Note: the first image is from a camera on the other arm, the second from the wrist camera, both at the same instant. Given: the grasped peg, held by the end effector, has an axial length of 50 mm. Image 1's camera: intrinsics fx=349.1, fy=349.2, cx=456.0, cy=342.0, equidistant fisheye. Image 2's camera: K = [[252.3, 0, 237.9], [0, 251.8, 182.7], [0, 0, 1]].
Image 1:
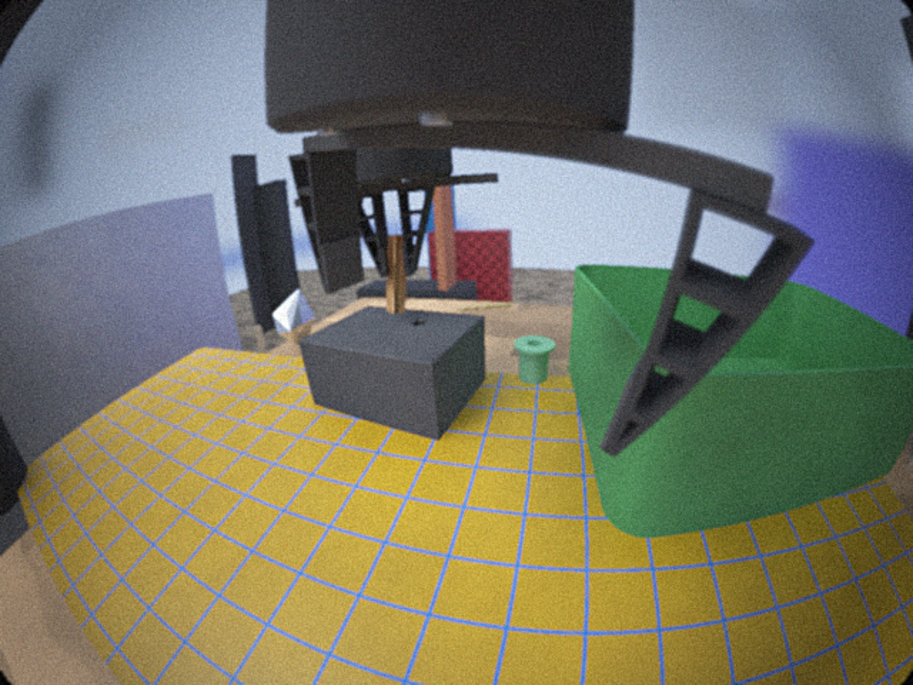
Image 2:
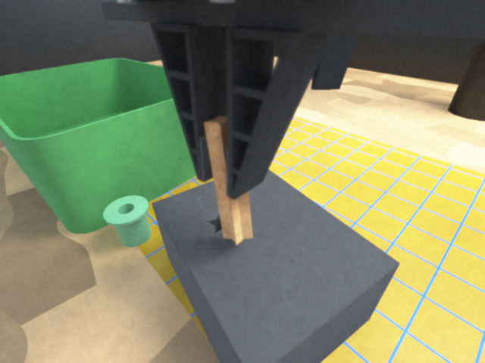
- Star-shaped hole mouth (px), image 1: (419, 322)
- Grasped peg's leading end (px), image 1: (396, 311)
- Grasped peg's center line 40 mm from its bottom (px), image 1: (398, 251)
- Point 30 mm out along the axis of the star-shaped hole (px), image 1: (414, 276)
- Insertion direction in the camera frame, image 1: [0.05, 0.92, 0.39]
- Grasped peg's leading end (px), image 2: (238, 234)
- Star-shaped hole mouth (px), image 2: (222, 221)
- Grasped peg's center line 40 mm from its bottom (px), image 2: (227, 147)
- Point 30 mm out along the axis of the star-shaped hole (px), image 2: (217, 170)
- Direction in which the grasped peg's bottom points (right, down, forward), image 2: [0.10, 0.88, 0.46]
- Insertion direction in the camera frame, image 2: [0.03, 0.81, 0.58]
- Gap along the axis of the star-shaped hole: 6.2 mm
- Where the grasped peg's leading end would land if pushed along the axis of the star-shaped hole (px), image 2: (239, 244)
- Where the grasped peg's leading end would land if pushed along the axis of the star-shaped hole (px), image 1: (397, 319)
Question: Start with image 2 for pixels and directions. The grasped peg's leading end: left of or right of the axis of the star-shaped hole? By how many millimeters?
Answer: Right, 7.1 mm
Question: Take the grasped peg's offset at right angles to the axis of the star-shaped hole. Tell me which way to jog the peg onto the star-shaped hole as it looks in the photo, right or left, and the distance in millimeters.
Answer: Left, 7.1 millimeters
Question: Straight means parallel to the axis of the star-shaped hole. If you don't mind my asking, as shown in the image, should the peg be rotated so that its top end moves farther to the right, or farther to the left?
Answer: Its top end should move 4° farther to the right.
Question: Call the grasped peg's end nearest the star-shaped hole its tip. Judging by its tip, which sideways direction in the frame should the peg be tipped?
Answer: Left
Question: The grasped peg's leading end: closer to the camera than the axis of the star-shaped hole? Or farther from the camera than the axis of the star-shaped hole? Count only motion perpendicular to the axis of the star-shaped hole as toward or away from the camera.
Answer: Closer
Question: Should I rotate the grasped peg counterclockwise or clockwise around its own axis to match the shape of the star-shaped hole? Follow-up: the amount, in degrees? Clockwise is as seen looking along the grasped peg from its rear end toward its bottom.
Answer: Clockwise, 16°
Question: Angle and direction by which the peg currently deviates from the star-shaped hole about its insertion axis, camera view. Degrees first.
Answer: 16° counterclockwise
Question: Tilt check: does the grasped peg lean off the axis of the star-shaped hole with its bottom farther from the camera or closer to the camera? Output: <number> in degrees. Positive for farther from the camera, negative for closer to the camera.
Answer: -8
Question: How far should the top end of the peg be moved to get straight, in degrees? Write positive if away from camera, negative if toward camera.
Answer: -8°
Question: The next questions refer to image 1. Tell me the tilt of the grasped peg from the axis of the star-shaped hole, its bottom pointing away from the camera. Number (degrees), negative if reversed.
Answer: 5
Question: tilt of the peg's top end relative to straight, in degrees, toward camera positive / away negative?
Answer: +5°
